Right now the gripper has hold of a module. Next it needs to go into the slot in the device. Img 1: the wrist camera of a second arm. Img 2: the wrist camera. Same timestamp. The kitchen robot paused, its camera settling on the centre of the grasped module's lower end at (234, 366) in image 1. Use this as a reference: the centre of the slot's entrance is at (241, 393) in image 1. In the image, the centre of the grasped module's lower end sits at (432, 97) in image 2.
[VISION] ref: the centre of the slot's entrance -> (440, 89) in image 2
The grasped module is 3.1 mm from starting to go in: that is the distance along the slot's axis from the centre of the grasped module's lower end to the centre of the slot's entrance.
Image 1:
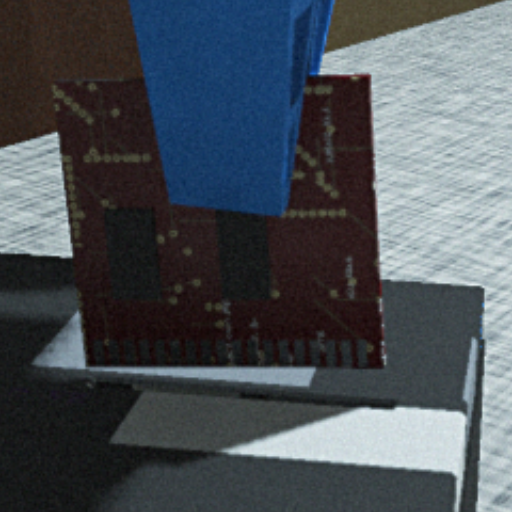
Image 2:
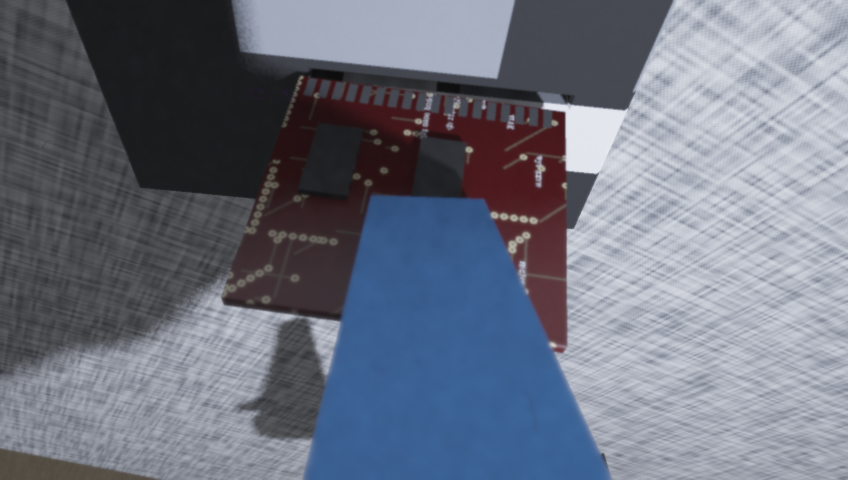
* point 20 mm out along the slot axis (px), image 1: (240, 246)
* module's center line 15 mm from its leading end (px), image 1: (225, 256)
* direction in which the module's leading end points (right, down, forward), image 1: [0.04, 0.96, 0.27]
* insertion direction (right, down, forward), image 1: [-0.03, 0.96, 0.27]
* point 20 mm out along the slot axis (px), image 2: (434, 191)
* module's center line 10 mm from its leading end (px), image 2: (423, 146)
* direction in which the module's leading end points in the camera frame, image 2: [0.12, -0.80, 0.59]
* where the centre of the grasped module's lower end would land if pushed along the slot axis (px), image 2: (433, 82)
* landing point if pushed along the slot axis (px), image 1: (234, 388)
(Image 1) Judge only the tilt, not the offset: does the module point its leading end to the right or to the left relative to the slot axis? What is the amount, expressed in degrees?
4 degrees right
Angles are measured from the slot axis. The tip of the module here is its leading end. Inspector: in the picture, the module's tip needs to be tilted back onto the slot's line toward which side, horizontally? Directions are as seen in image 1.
Left
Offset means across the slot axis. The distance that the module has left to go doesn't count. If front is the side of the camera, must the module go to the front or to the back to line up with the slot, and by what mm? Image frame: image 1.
To the front, 1.4 mm.
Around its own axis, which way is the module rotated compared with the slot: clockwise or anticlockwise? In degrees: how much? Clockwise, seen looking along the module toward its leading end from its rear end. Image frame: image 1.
1 degree anticlockwise
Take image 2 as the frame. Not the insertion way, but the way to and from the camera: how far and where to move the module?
1.2 mm farther from the camera
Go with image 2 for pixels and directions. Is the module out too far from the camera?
No
